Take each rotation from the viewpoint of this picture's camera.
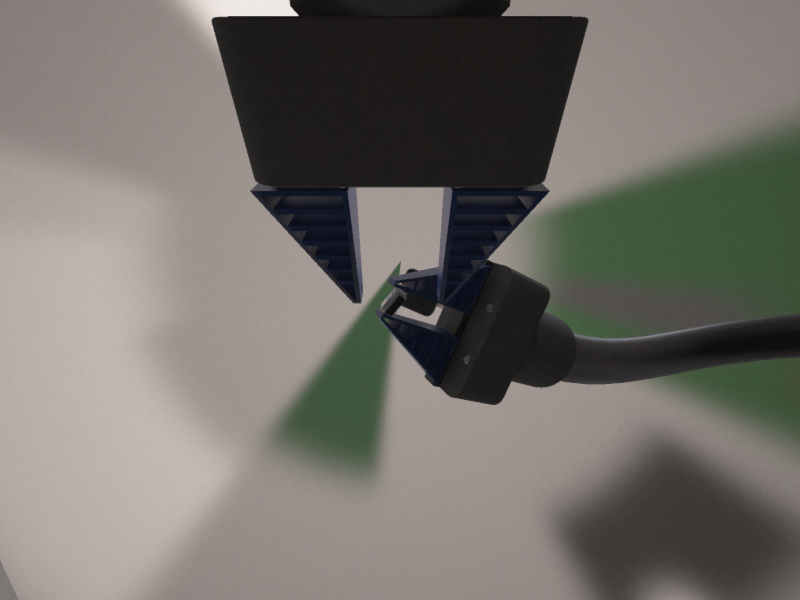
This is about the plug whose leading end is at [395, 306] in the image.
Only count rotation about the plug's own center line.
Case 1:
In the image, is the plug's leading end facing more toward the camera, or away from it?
Toward
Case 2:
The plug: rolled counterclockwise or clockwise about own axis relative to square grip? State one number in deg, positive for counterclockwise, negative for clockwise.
-18
